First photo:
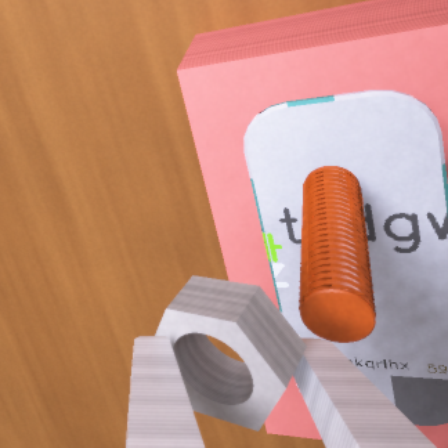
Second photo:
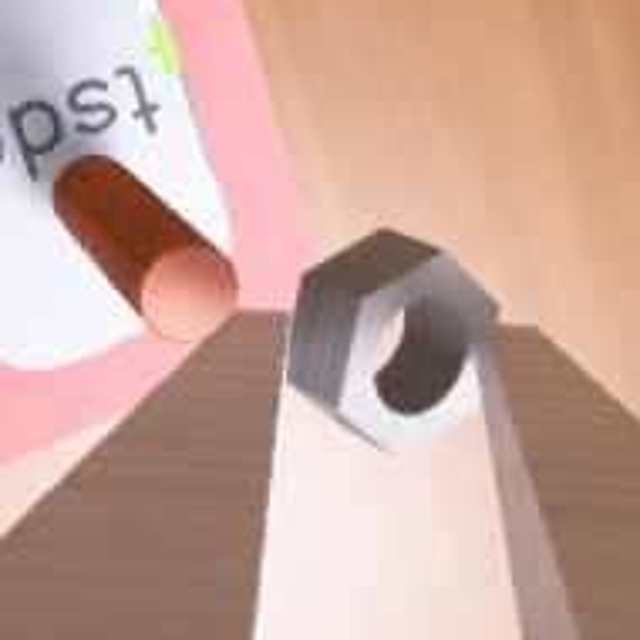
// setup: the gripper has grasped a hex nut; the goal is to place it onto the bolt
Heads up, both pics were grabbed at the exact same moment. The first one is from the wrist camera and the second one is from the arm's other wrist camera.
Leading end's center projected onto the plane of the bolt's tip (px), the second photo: (320, 295)
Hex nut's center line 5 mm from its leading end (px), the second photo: (395, 343)
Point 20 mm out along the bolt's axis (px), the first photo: (341, 434)
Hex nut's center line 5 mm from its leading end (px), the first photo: (222, 352)
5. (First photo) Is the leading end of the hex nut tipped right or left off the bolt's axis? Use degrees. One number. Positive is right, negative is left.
15
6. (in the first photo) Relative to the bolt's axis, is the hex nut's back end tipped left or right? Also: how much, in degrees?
Left, 15°
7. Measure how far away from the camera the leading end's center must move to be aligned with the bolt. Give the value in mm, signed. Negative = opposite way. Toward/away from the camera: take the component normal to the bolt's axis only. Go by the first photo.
2.8
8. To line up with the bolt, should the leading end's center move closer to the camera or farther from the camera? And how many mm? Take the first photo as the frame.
Farther, 2.8 mm
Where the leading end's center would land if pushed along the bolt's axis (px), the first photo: (242, 287)
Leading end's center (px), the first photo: (236, 329)
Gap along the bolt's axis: 9.3 mm
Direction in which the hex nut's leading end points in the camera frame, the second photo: [-0.58, -0.25, 0.78]
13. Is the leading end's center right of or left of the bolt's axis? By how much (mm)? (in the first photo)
Left, 12.6 mm
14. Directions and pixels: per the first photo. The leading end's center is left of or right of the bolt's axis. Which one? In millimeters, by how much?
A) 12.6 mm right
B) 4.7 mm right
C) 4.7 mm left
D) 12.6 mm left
D
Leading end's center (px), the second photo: (359, 326)
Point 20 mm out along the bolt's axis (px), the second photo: (264, 369)
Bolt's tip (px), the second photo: (189, 293)
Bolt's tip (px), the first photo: (336, 317)
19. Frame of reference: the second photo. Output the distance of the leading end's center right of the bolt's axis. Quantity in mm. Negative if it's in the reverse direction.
12.8
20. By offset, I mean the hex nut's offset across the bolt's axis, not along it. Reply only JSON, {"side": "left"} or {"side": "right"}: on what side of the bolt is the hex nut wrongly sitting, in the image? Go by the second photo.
{"side": "right"}
